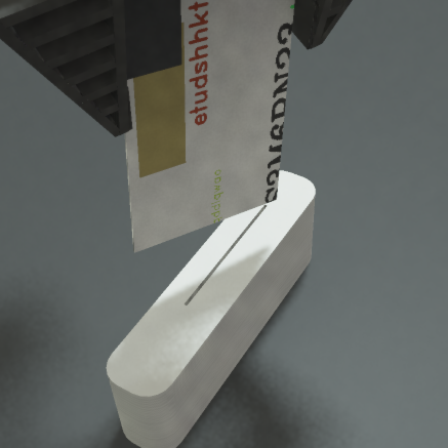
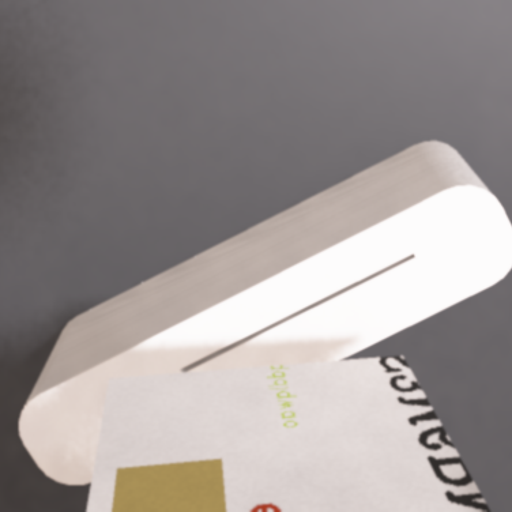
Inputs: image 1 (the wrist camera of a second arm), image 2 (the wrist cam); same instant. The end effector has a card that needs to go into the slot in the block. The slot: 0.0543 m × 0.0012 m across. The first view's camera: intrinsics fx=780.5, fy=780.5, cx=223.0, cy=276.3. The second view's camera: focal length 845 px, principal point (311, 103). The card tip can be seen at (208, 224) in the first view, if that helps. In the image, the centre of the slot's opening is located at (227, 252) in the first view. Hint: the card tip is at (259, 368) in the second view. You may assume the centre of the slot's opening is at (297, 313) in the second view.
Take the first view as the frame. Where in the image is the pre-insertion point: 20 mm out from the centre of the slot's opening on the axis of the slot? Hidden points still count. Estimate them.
(225, 211)

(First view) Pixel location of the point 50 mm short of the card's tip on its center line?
(209, 90)

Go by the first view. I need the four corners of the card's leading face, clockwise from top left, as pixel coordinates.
(137, 250), (271, 200), (273, 201), (138, 251)

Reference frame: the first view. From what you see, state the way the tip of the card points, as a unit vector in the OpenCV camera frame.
[-0.02, 0.72, 0.70]

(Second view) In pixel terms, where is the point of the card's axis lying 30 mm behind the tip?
(278, 462)

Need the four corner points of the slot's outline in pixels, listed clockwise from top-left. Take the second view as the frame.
(184, 367), (409, 254), (411, 259), (187, 371)

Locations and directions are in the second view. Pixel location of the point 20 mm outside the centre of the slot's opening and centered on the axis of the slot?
(300, 363)

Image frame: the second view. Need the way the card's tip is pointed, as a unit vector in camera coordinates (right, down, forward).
[-0.15, -0.16, 0.97]

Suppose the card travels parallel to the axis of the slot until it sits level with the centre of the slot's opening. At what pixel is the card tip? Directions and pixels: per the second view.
(260, 320)

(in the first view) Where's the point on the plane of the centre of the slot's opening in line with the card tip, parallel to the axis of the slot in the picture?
(211, 263)

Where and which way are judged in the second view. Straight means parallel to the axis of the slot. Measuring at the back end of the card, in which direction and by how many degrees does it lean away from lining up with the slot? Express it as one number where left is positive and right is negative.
-6°

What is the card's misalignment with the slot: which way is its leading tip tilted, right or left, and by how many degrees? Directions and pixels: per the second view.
Left, 6 degrees

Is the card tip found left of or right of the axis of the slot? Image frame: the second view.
left

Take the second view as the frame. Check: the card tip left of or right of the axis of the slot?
left

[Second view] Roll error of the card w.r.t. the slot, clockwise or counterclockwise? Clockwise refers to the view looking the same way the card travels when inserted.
clockwise

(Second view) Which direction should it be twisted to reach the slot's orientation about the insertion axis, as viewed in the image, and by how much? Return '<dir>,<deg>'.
counterclockwise,27

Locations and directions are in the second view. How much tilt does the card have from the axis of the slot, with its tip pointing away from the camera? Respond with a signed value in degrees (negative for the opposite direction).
+2

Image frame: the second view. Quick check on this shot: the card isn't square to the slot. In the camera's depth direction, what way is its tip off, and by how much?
Away from the camera, 2°

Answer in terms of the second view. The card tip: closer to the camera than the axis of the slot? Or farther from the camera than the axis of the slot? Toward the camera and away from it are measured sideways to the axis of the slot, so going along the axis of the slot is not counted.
farther

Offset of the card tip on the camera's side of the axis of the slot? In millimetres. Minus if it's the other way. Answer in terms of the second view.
-1
